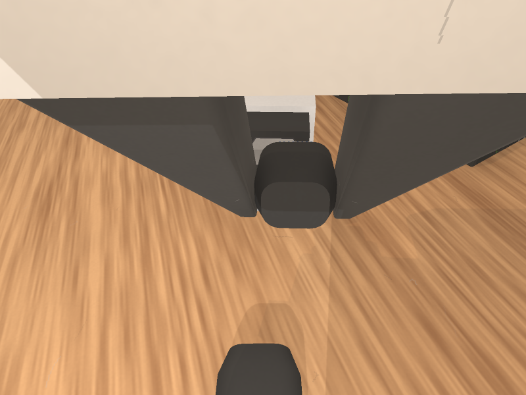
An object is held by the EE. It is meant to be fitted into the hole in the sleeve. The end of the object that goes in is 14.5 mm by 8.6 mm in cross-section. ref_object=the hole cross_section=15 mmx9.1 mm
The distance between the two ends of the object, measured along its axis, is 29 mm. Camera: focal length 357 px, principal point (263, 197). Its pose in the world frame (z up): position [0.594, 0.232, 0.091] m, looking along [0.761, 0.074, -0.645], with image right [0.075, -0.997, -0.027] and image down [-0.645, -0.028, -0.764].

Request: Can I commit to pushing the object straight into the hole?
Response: No. Swing the object's rear end 12 degrees away from the viewer, pivoting on its tip. Move the object 6.0 mm to the left and 0.8 mm away from the viewer. Then push it straight in.
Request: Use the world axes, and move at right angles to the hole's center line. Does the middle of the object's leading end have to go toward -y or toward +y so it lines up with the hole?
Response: +y
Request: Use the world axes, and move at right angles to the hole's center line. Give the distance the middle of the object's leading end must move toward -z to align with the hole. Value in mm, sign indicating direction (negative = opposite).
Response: +0.6
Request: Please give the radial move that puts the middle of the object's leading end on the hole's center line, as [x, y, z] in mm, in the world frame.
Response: [0.0, 6.1, -0.6]
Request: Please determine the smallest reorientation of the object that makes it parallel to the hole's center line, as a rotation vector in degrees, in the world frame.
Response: [0, -12, 0]
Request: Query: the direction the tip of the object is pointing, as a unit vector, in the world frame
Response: [0.98, 0.00, -0.20]
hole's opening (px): (274, 152)
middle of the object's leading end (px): (295, 155)
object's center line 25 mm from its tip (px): (295, 197)
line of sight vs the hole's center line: 33 degrees
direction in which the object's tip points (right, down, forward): [0.08, -0.47, 0.88]
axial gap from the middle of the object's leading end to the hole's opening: 2.5 mm
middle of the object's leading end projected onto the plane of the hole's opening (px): (295, 150)
